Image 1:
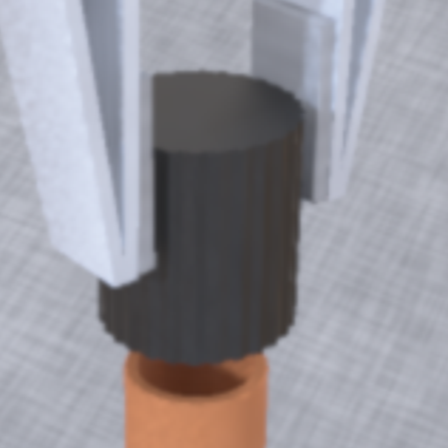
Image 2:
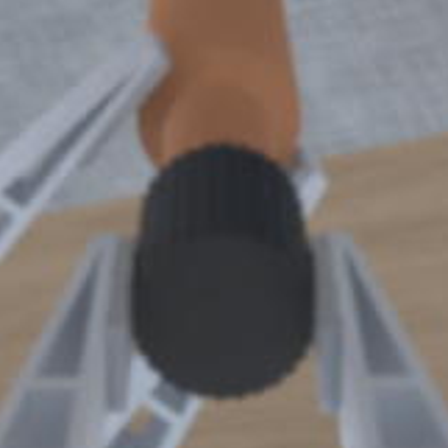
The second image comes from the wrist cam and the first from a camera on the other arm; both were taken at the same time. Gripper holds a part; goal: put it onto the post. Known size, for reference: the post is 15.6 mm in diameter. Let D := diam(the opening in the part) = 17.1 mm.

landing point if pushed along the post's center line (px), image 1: [197, 363]
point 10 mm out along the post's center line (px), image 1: [197, 282]
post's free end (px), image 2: [220, 192]
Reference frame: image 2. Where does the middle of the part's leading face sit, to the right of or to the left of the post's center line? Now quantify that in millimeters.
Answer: 0.0 mm
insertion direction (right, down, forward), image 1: [-0.02, 0.90, 0.45]
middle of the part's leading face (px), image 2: [221, 217]
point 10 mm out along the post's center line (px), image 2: [221, 230]
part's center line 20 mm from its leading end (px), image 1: [198, 135]
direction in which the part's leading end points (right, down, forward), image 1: [-0.02, 0.89, 0.45]
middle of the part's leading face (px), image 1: [197, 310]
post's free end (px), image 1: [196, 363]
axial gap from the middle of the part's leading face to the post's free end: 6.6 mm
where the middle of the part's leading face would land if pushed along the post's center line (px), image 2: [221, 192]
